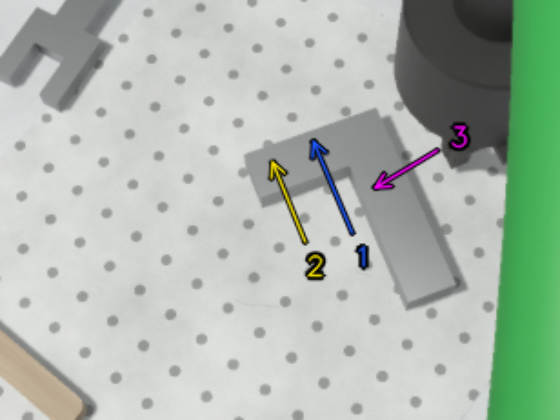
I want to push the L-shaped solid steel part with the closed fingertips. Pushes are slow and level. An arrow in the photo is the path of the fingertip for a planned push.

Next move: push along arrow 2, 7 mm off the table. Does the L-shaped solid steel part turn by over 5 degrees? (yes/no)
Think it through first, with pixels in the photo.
The push goes from [305, 242] to [272, 162].
In the photo, it goes mostly up.
The center of mass is at [360, 193].
The push's line passes left of the center of mass.
Pushing up, left of the center of mass, turns it clockwise.
Answer: yes
